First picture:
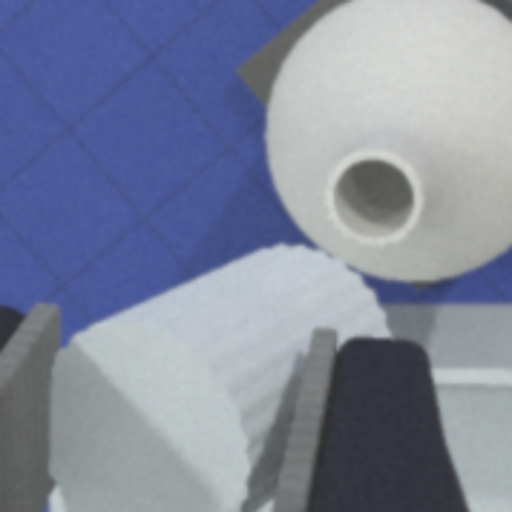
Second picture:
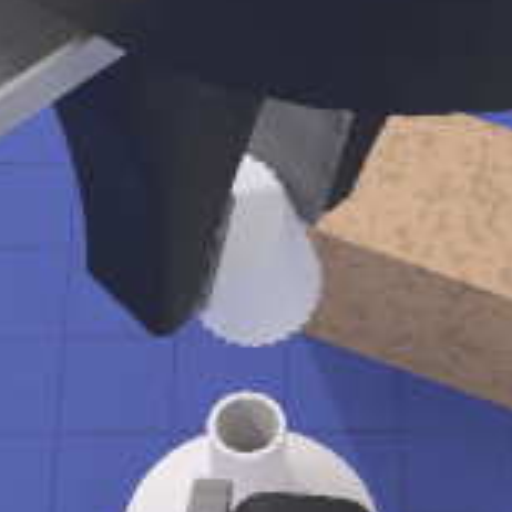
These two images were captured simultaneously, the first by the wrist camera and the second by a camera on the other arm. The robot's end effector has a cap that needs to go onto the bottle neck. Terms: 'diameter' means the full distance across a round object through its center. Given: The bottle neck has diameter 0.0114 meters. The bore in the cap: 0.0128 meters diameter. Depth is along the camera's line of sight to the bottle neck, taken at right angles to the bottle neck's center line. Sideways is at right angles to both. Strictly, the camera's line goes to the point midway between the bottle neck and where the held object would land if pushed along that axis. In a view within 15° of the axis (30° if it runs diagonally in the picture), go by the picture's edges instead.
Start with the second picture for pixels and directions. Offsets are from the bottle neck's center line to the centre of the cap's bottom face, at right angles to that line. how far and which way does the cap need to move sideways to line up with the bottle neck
2.0 mm left
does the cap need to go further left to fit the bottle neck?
yes
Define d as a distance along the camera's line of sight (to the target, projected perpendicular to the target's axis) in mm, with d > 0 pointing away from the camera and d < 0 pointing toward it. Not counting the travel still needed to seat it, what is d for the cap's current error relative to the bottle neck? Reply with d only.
-2.5
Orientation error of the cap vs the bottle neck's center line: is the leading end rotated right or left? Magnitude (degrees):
11.7° right
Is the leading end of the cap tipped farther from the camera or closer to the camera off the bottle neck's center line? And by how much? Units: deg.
11.8° farther
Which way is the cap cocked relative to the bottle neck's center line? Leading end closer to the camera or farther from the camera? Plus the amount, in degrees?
11.8° farther
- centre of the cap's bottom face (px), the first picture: [300, 343]
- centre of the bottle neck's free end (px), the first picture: [373, 198]
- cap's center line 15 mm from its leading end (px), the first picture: [201, 404]
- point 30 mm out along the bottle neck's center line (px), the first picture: [326, 273]
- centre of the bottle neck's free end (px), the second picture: [246, 424]
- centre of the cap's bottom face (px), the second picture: [257, 285]
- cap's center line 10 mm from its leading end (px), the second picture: [240, 255]
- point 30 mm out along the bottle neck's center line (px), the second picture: [242, 311]
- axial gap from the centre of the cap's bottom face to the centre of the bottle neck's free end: 39.8 mm
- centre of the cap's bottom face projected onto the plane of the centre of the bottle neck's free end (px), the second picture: [261, 439]
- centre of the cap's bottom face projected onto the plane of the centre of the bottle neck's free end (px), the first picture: [369, 225]
